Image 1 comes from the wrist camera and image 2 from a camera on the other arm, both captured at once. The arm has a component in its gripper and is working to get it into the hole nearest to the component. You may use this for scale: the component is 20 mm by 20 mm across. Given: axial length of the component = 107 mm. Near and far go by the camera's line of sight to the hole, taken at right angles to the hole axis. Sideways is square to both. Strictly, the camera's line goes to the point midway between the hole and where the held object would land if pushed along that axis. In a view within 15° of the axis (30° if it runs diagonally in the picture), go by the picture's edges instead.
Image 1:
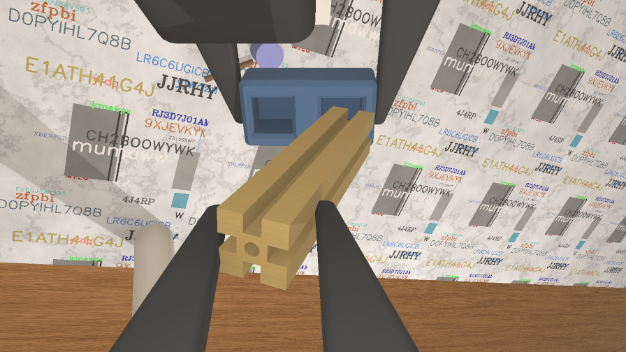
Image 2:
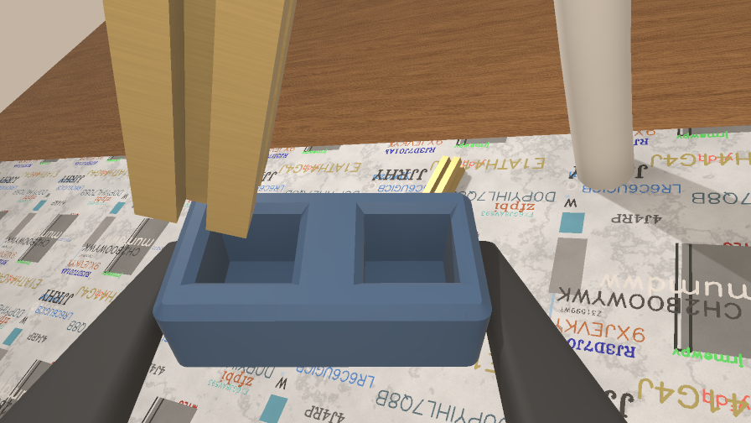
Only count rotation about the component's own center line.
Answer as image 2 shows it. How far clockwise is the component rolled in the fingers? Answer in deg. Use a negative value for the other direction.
6.0

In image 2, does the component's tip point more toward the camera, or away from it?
away

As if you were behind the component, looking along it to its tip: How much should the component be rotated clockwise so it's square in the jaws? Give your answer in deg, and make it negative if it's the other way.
-6.0
